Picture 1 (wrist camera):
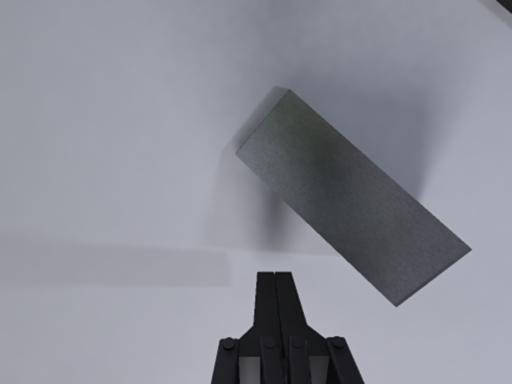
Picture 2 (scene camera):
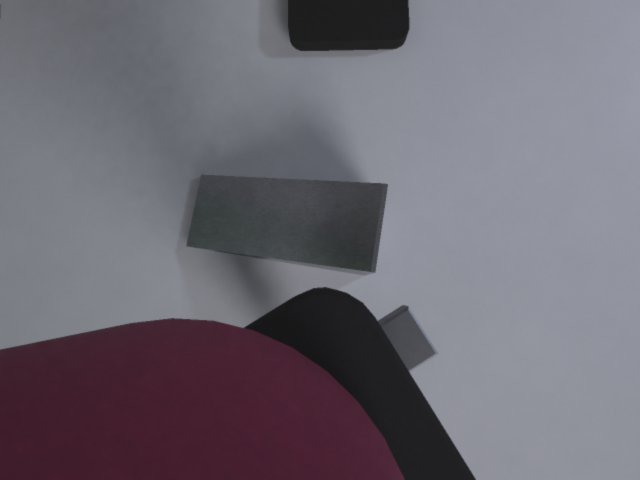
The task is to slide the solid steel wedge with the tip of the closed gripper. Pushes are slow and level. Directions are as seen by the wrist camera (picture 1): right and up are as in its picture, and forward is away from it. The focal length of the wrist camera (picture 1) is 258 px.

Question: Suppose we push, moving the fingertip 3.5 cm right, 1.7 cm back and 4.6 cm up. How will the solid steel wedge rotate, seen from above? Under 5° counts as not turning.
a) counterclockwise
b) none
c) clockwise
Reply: c

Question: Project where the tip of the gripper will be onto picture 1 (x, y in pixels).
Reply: (349, 208)

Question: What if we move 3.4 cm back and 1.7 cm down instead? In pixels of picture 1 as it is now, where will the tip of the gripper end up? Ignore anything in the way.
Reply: (279, 360)

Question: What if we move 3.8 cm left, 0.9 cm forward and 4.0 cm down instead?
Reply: (208, 351)

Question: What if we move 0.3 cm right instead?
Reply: (280, 289)

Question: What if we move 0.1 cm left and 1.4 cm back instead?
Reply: (273, 299)
